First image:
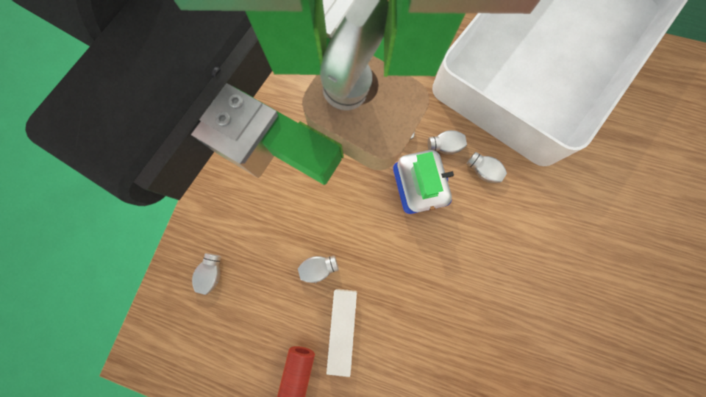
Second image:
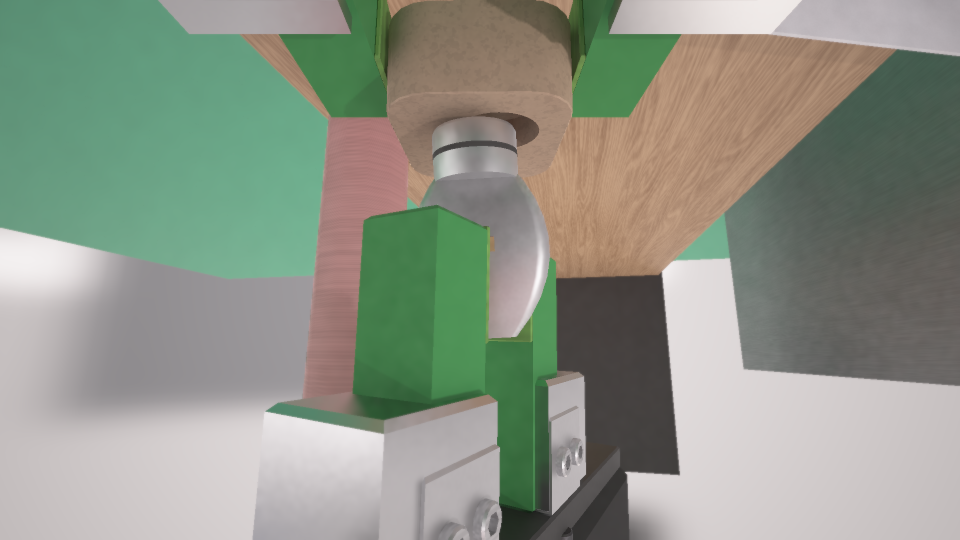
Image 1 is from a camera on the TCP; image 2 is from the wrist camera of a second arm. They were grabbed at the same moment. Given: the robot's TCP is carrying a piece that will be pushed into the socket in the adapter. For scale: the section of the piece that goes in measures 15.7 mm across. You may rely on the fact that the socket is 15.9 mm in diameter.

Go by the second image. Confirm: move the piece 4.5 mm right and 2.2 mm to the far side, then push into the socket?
No. Swing the piece's tail end 3° left and 5° to the near side, pivoting on its tip. Then make that move, and slide it straight in.
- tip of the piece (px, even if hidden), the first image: [344, 90]
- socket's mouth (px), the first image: [356, 84]
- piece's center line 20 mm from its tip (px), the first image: [353, 54]
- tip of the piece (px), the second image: [473, 132]
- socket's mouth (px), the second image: [497, 132]
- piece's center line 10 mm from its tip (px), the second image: [476, 185]
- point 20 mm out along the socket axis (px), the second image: [498, 235]
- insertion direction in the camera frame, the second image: [0.00, -0.99, 0.12]
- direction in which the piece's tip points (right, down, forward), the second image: [-0.05, -1.00, 0.02]
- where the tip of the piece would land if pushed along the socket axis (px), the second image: [473, 127]
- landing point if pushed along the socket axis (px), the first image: [344, 91]
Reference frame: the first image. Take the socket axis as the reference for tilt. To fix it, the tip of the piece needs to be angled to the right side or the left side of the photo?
It needs to be angled to the right side.
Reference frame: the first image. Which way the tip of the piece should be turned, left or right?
It should be turned to the right.
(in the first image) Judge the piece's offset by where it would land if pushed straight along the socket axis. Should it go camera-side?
No.
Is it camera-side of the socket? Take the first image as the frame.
Yes.
